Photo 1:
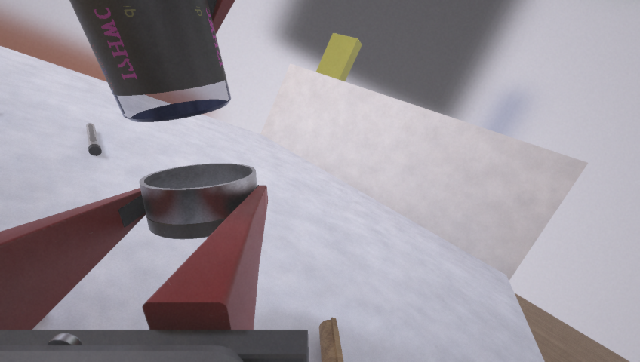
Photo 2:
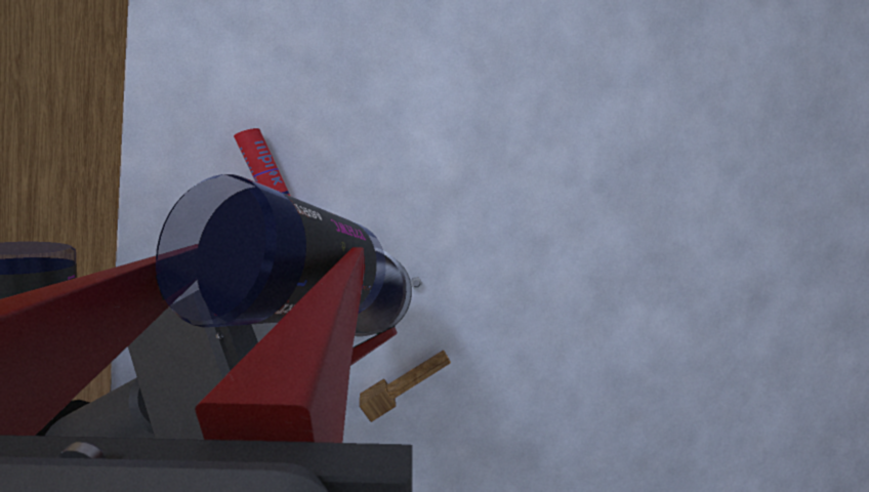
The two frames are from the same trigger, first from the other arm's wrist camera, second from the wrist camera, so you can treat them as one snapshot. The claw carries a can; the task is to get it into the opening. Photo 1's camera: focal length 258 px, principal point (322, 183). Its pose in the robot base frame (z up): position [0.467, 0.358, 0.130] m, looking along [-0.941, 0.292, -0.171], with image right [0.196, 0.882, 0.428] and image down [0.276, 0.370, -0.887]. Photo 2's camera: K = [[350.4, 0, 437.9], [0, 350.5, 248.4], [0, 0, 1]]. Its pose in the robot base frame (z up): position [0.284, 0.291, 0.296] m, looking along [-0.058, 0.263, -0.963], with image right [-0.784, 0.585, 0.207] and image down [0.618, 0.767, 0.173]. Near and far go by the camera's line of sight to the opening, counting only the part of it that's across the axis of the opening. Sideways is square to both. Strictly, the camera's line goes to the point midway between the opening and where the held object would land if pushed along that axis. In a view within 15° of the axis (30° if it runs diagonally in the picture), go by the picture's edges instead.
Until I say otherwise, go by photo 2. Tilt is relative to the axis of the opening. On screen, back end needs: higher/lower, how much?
Higher, 5°
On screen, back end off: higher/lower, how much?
Lower, 5°
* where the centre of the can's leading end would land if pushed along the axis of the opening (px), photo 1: (191, 172)
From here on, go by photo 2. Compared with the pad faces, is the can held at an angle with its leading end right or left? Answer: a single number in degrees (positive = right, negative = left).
18
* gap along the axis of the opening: 33.2 mm
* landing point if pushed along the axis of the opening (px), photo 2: (362, 275)
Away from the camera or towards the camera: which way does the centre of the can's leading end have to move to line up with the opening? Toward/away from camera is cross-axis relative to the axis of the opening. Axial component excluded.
towards
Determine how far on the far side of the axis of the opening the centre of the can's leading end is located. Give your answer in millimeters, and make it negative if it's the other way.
2.4
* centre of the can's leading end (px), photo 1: (182, 109)
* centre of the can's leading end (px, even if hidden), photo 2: (344, 269)
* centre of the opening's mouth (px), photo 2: (361, 290)
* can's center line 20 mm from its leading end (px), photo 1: (167, 66)
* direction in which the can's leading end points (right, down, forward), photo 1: [0.08, 0.87, 0.49]
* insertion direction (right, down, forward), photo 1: [0.00, 0.96, 0.28]
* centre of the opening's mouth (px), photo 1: (202, 173)
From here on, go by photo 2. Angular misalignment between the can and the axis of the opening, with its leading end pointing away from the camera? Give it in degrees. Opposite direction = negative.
-13
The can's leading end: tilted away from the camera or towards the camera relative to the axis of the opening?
towards
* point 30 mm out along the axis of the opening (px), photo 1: (194, 115)
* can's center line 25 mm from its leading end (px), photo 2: (314, 264)
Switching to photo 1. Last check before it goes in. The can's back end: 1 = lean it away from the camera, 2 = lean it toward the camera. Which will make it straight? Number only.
1
